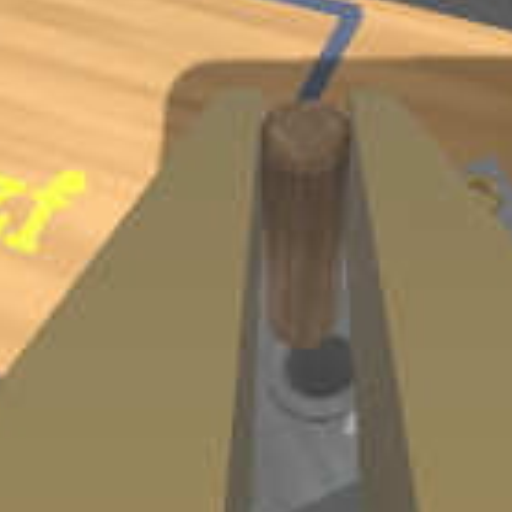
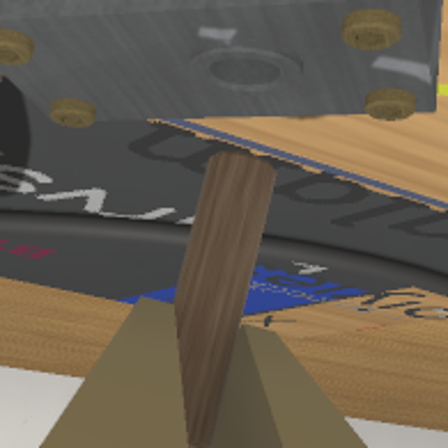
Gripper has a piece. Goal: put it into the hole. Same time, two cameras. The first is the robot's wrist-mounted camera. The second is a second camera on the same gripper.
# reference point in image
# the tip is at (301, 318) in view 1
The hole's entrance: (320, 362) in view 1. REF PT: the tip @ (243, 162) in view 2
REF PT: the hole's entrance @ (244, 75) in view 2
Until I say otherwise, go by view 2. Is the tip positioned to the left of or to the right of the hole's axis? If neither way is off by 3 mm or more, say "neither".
neither
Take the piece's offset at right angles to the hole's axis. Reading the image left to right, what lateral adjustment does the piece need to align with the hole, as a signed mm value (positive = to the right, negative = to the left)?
-0.9 mm
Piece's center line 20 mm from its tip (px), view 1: (303, 225)
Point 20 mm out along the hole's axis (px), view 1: (298, 282)
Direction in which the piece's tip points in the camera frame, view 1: [0.01, 0.58, 0.82]
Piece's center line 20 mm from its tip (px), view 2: (206, 313)
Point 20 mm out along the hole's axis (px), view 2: (231, 227)
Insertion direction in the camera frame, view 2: [0.09, -0.99, 0.12]
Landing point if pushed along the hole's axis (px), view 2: (251, 76)
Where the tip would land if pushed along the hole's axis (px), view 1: (313, 361)
